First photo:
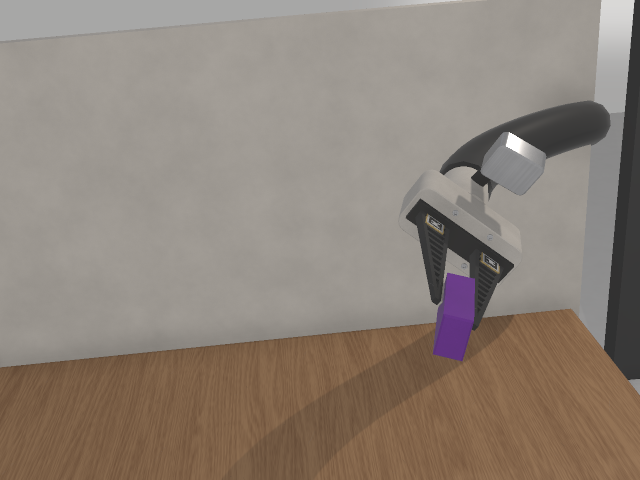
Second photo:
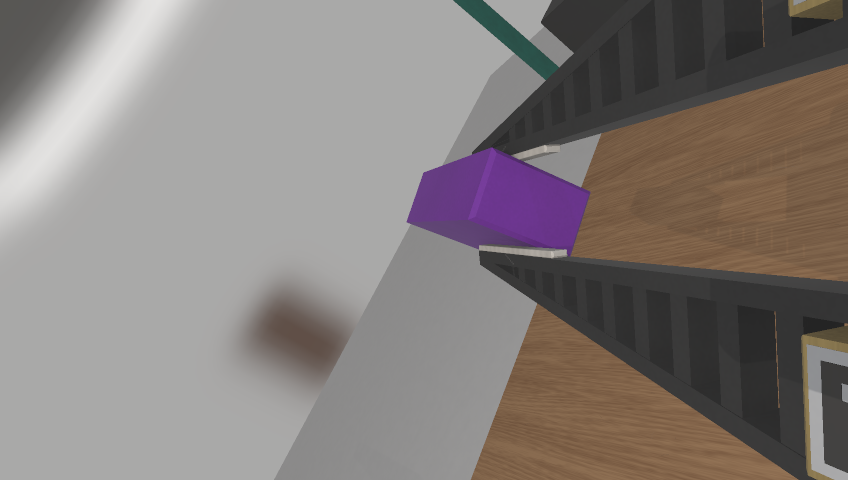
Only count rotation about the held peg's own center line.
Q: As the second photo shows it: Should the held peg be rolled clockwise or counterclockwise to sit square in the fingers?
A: Counterclockwise

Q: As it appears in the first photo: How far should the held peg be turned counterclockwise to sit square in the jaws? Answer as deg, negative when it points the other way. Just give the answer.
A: -24

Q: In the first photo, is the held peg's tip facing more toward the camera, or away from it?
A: Toward

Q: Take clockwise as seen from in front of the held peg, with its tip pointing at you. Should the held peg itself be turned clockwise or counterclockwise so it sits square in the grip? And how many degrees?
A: 24 deg clockwise
